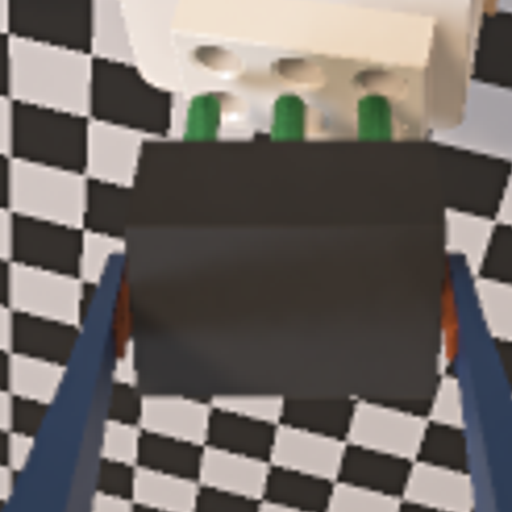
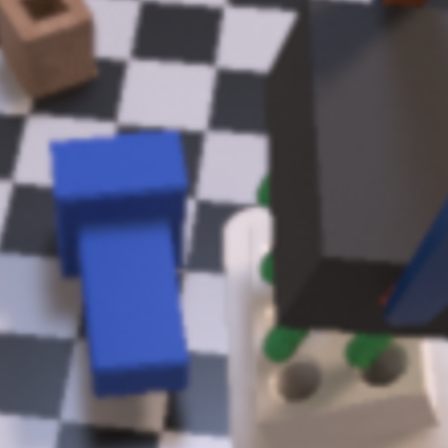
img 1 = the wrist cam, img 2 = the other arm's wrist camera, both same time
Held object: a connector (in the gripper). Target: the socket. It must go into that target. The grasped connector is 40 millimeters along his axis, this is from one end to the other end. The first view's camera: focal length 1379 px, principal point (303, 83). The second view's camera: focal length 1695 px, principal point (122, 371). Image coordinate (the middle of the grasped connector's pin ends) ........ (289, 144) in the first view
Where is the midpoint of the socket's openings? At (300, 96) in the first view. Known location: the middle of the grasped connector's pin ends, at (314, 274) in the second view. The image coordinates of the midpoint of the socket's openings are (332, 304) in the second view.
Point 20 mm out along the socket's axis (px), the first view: (270, 216)
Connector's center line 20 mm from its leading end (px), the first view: (288, 221)
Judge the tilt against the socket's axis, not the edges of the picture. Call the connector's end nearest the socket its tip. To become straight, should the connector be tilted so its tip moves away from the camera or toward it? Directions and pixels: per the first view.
It should be tilted so its tip moves toward the camera.
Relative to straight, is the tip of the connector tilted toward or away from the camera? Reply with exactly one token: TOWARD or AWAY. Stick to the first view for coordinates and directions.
AWAY
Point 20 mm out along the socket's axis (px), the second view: (301, 220)
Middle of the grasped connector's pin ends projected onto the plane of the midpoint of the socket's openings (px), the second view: (326, 305)
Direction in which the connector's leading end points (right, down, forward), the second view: [-0.19, 0.38, 0.90]
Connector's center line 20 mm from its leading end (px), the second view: (359, 209)
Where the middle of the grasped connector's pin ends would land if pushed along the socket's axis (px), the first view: (300, 100)
